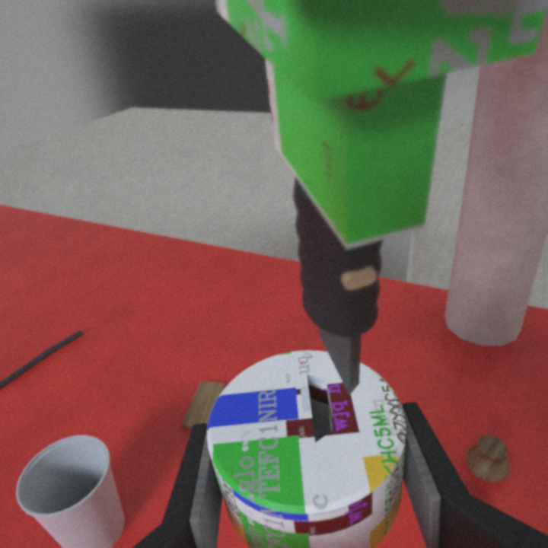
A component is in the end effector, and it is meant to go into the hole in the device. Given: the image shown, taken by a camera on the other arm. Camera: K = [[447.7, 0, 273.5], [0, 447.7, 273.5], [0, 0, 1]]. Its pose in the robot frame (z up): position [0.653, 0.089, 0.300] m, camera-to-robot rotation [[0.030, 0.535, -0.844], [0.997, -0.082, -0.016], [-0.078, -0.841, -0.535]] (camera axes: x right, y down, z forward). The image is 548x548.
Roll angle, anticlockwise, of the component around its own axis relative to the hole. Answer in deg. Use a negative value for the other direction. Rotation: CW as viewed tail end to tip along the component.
14

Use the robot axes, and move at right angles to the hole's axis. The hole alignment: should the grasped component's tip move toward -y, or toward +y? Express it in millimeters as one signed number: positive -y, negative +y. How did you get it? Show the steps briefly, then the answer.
Move to the right ≈ -4.9 mm, along [0.08, 1.00, 0.04]
Move further from the camera ≈ 0.1 mm, along [-1.00, 0.09, 0.00]
y: -4.9 × 1.0 + 0.1 × 0.09 = -4.9 mm
Answer: 4.9

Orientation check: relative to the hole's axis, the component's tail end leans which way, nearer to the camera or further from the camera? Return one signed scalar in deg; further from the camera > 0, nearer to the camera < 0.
-9

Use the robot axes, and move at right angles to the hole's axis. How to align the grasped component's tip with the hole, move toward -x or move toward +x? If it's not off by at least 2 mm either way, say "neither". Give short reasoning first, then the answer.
Move to the right ≈ -4.9 mm, along [0.08, 1.00, 0.04]
Move further from the camera ≈ 0.1 mm, along [-1.00, 0.09, 0.00]
x: -4.9 × 0.08 + 0.1 × -1.0 = -0.5 mm
Answer: neither

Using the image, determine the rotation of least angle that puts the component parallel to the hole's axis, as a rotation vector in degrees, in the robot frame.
[0, -9, 0]

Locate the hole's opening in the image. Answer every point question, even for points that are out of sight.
(320, 404)

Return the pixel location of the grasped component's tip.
(339, 362)

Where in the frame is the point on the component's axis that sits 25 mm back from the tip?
(338, 277)

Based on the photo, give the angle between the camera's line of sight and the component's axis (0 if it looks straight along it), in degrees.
37

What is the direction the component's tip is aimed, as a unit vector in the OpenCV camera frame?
[0.10, 0.75, 0.66]

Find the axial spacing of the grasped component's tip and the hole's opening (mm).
12.9

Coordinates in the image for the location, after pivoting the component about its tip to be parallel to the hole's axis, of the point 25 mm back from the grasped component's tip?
(335, 264)

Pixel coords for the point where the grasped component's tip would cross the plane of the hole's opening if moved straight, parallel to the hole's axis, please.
(341, 403)
